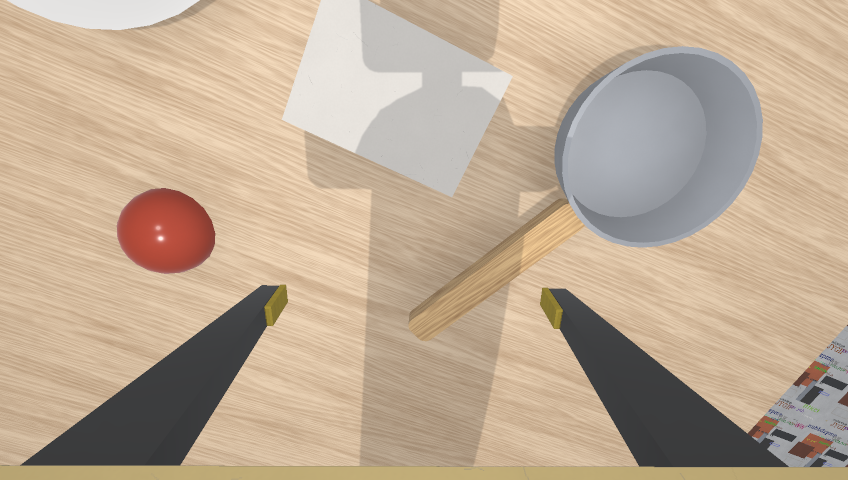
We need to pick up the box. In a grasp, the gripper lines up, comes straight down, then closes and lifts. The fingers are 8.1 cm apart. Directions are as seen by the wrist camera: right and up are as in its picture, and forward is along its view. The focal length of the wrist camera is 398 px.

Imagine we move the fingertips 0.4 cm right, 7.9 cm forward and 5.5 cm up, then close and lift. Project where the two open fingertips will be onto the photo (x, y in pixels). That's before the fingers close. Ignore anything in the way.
(347, 165) and (503, 168)

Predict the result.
It slips out as the fingers close.
